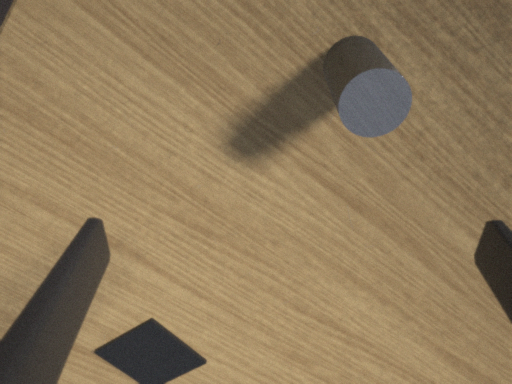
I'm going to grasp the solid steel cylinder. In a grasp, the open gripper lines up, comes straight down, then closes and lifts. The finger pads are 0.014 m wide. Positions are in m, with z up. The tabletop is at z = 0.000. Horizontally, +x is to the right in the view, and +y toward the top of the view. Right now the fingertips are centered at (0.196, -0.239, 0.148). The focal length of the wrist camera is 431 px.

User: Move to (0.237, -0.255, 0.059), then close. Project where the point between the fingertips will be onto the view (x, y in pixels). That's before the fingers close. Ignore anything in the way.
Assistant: (369, 138)

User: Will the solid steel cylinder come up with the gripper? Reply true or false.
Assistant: false
